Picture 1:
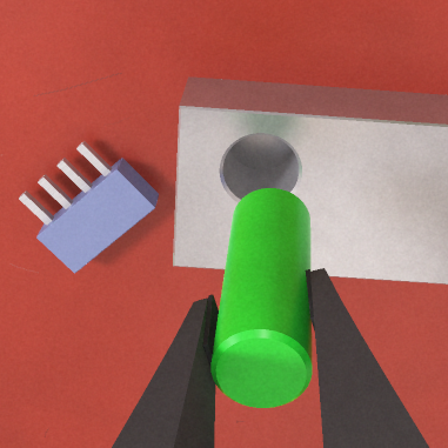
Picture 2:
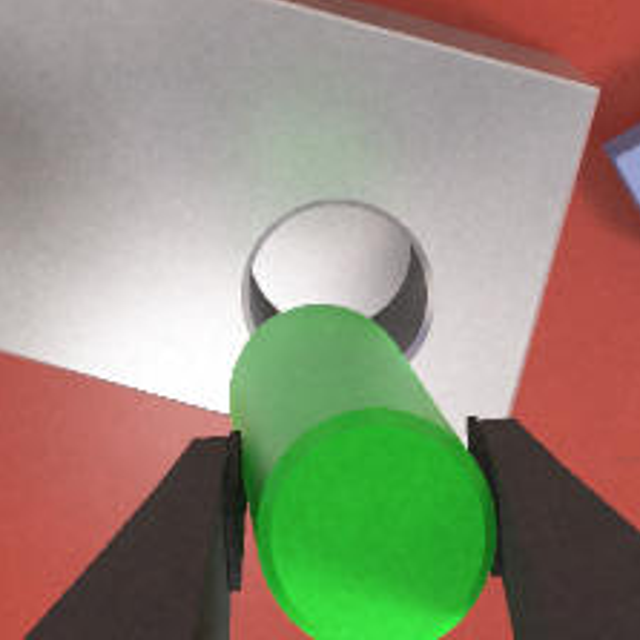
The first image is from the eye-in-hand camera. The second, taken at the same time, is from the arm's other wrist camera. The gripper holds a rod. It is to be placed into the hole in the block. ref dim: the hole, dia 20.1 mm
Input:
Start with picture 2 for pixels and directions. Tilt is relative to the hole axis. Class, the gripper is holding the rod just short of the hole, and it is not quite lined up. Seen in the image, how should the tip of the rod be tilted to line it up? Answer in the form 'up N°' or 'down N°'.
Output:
up 5°
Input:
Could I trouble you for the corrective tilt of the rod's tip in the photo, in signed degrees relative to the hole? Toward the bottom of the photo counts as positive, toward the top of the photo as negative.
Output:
-5°
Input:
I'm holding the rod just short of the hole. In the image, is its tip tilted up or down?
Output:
Down
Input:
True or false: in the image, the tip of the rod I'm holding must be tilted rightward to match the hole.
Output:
True
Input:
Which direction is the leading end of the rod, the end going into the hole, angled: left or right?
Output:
left
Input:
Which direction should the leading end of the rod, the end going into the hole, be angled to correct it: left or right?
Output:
right
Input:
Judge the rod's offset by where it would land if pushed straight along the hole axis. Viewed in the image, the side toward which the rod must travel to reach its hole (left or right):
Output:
Right
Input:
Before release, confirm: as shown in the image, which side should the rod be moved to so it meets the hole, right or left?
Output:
Right
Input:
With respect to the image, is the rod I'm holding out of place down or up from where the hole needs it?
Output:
down
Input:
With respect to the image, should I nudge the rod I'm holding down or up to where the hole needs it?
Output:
up
